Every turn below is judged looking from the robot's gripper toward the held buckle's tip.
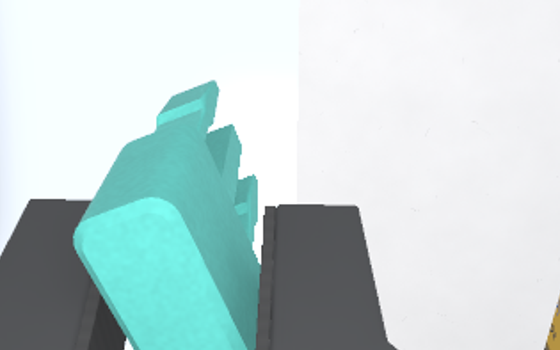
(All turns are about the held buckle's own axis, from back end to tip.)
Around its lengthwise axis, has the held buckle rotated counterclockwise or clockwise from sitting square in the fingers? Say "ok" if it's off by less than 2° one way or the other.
Counterclockwise
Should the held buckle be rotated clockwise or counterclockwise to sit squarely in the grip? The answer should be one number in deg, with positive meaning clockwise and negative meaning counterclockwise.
22
